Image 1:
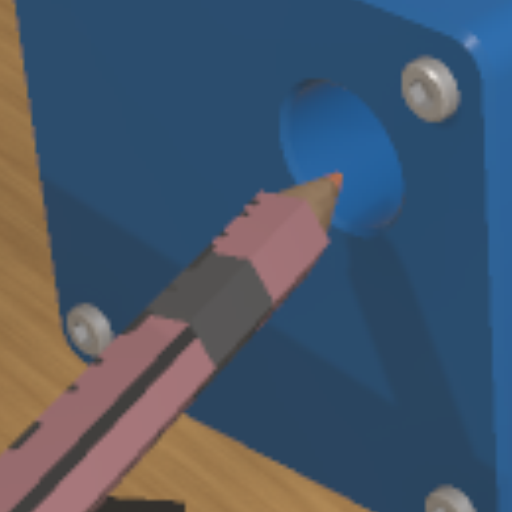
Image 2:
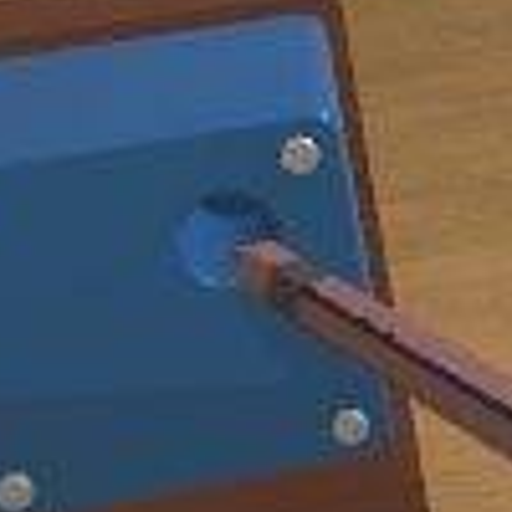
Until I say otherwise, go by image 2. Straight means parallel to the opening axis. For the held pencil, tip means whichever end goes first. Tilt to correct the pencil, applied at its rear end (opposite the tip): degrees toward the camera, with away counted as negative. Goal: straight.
-9°

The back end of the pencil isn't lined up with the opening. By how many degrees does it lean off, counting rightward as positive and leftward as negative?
+20°

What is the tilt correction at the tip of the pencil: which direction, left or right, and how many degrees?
Right, 20°

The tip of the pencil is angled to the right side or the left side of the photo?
It is angled to the left side.

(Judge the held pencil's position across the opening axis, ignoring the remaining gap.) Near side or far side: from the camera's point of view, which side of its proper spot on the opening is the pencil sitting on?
Far side

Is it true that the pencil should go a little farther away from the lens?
No
